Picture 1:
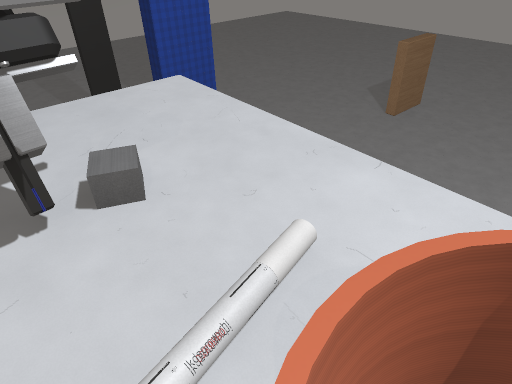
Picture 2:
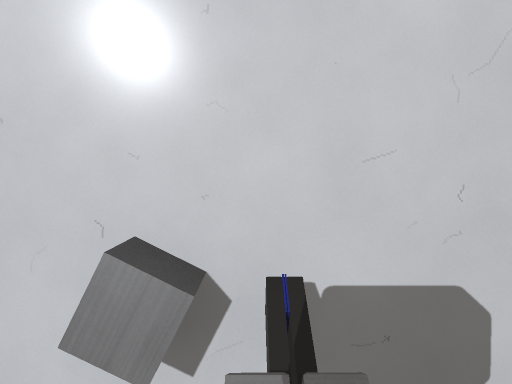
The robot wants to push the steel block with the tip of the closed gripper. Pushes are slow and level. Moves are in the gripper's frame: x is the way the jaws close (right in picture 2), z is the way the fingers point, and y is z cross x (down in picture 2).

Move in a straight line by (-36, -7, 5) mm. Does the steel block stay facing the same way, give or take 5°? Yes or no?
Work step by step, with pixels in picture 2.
The push goes from (282, 290) to (180, 266).
In picture 2, it goes mostly left.
The center of mass is at (140, 305).
The push's line passes above the center of mass.
Pushing left, above the center of mass, turns it counterclockwise.
Answer: No

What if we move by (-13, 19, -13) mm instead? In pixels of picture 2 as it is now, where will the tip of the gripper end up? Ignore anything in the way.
(247, 355)

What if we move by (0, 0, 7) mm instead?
(281, 274)
